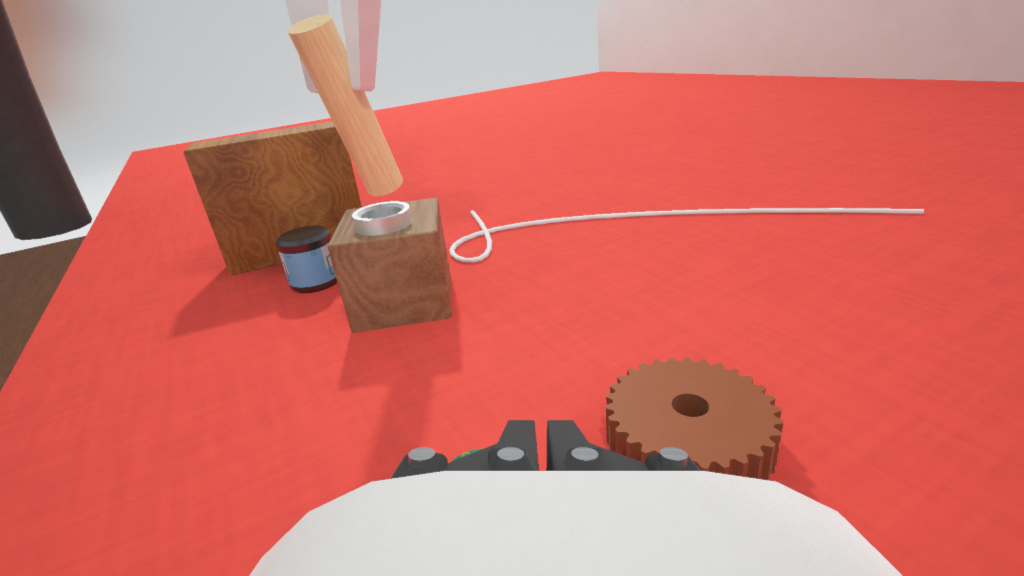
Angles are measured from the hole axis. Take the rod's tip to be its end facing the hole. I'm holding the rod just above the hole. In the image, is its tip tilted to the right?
Yes
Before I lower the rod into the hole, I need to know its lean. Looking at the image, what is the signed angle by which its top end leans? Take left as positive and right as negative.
12°
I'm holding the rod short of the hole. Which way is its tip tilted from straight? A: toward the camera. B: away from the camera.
B
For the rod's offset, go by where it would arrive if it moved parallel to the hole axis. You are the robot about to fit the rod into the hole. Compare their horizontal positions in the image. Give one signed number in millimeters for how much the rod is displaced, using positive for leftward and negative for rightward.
-4.7 mm
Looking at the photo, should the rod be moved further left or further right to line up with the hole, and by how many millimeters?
Further left, 4.7 mm
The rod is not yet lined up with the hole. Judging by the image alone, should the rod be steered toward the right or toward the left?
Toward the left
